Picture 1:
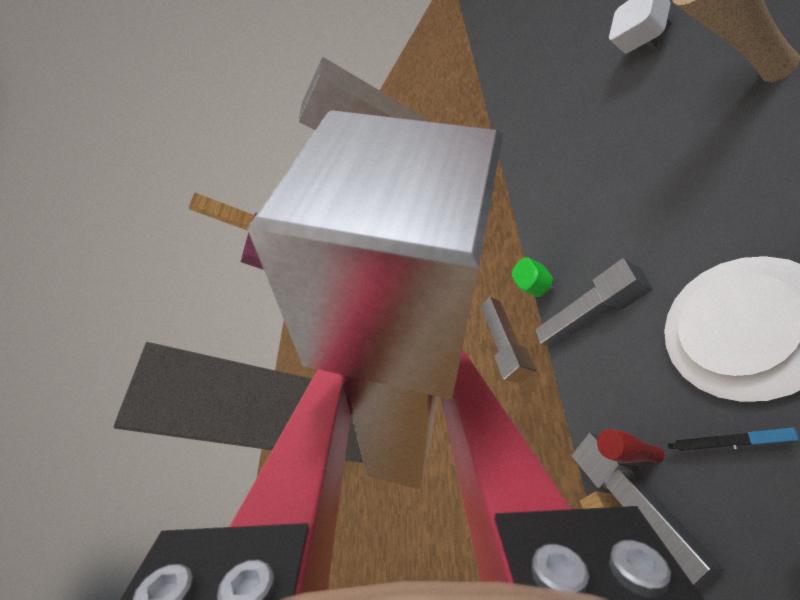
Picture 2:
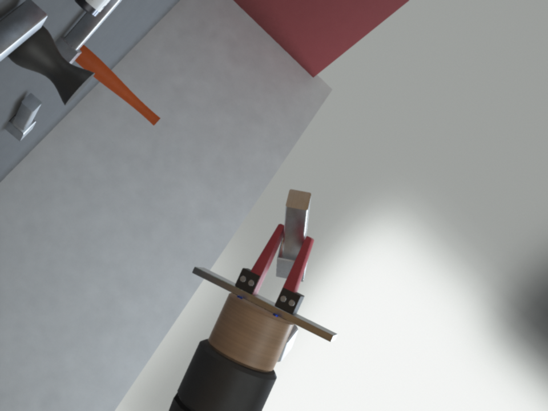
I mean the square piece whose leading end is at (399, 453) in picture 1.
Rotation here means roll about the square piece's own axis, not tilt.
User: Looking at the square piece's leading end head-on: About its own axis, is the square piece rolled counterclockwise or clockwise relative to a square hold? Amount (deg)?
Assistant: counterclockwise, 16.6 degrees
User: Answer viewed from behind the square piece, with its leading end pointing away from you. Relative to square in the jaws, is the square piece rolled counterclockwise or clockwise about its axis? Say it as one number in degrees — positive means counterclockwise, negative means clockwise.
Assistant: -16.6
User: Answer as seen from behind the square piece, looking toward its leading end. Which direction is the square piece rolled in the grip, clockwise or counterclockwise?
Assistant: clockwise
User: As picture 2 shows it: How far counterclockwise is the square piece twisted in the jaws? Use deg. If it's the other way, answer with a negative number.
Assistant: 16.6
